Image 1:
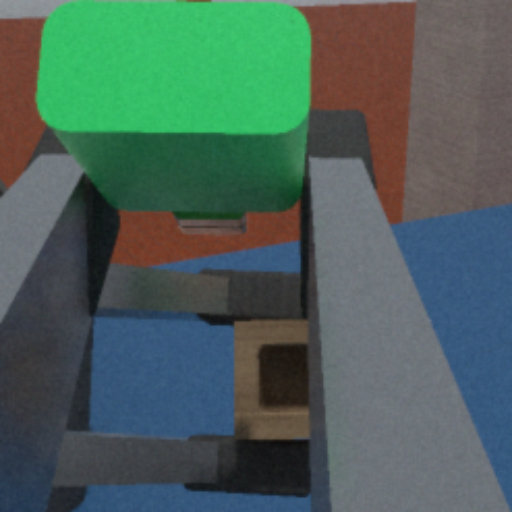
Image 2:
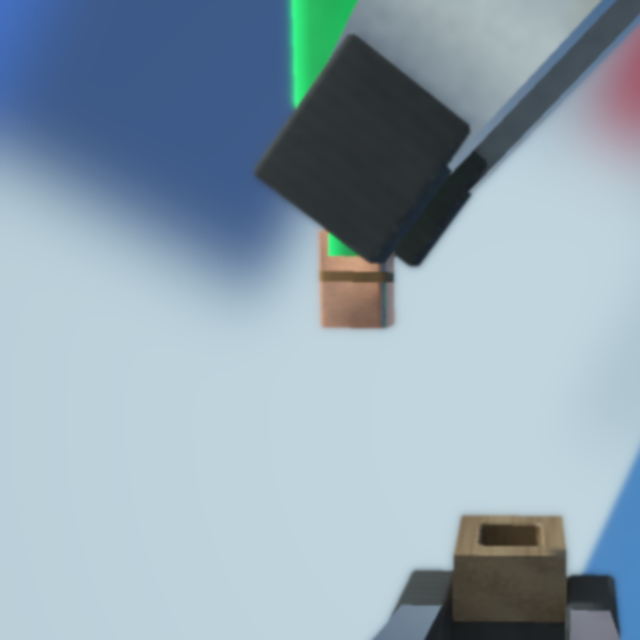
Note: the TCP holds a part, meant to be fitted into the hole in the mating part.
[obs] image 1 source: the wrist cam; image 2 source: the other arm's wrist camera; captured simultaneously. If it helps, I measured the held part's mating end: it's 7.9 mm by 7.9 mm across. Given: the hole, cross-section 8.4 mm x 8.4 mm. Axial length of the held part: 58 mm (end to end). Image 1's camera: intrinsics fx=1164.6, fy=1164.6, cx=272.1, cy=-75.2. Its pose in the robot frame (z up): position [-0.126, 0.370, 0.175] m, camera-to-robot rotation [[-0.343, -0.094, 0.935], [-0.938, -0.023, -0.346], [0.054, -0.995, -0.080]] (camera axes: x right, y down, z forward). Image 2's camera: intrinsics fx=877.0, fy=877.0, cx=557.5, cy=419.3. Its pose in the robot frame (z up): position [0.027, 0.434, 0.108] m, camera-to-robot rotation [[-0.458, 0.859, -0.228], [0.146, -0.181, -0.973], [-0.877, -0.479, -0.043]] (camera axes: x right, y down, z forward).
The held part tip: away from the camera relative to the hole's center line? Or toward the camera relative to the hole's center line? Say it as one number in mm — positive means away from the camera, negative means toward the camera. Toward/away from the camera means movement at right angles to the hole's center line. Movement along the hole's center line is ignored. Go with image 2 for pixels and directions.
-4.1

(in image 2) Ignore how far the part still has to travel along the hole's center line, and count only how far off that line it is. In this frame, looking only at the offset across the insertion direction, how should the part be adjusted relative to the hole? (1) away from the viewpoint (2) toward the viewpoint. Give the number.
1

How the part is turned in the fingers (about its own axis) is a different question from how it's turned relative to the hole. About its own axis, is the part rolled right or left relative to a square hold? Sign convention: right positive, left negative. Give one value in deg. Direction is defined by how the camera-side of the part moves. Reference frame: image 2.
0

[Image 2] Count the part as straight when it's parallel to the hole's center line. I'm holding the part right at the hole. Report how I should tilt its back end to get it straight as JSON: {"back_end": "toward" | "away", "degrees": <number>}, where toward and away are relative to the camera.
{"back_end": "toward", "degrees": 6}

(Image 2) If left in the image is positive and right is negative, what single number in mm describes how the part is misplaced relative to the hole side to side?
+19.5 mm

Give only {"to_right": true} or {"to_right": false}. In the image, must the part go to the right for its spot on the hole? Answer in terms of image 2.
{"to_right": true}
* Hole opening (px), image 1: (289, 378)
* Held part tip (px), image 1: (214, 201)
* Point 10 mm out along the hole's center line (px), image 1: (282, 376)
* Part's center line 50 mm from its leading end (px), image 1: (182, 92)
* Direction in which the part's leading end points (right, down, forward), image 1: [0.01, 0.39, 0.92]
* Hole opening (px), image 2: (511, 533)
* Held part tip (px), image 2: (359, 327)
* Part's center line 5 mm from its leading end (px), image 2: (358, 286)
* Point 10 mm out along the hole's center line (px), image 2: (512, 465)
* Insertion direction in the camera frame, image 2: [-0.02, 0.97, 0.25]
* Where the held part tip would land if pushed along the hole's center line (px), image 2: (366, 549)
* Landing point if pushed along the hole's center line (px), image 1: (245, 236)
